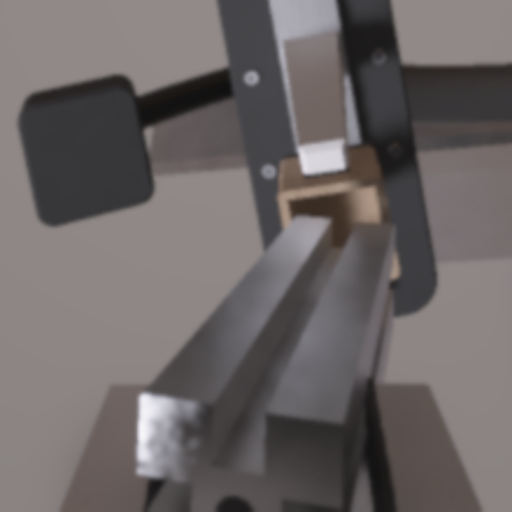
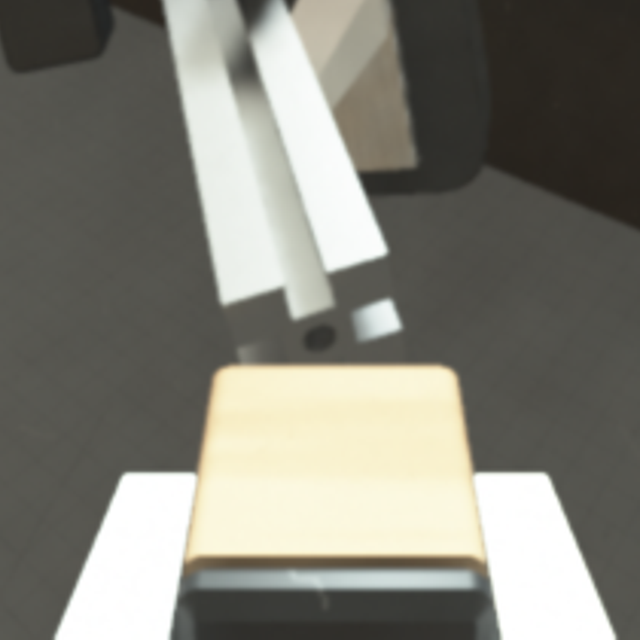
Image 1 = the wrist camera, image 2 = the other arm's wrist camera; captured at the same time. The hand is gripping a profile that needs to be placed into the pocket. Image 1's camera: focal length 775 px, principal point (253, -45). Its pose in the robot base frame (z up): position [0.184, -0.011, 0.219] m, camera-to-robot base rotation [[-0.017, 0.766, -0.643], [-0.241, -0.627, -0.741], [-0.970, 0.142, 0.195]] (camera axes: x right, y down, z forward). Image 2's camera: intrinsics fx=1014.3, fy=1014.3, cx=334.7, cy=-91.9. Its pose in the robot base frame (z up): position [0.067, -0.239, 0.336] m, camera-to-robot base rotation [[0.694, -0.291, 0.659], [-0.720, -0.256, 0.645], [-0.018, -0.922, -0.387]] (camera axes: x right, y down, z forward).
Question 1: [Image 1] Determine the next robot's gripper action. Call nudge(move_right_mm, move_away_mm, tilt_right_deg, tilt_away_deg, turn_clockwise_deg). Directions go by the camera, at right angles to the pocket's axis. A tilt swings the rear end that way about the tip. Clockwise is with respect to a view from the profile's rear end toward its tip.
nudge(-0.1, 1.9, 9, 14, -11)
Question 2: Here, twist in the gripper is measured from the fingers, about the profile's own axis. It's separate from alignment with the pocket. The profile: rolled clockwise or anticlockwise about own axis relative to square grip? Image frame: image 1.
Clockwise
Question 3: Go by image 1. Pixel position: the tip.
(343, 270)
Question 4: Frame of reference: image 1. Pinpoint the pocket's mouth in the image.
(338, 235)
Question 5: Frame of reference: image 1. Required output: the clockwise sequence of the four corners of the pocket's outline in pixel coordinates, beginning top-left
(287, 199), (375, 186), (390, 271), (302, 283)
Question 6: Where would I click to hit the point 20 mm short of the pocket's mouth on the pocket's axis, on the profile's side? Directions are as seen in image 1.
(344, 280)
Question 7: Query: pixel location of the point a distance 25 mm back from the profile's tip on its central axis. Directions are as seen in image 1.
(326, 310)
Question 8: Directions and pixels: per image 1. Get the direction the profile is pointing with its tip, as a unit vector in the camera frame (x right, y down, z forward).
[0.23, 0.12, 0.97]
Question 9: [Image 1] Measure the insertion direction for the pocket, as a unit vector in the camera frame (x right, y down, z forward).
[0.06, -0.09, 0.99]
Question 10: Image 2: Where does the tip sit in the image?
(319, 338)
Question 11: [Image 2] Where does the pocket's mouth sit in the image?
(335, 467)
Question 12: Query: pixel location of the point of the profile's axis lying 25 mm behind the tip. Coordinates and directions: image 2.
(280, 204)
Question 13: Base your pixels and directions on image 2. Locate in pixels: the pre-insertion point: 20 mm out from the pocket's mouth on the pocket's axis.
(335, 336)
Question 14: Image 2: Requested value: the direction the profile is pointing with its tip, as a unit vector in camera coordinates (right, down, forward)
[0.24, 0.39, -0.89]
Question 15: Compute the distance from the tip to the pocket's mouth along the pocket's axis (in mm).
19.8
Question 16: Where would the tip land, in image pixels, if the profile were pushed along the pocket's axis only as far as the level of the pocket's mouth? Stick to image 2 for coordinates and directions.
(317, 469)
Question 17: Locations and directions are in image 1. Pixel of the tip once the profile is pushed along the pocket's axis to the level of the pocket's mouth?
(338, 227)
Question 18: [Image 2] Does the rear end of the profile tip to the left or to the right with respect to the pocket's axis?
Left
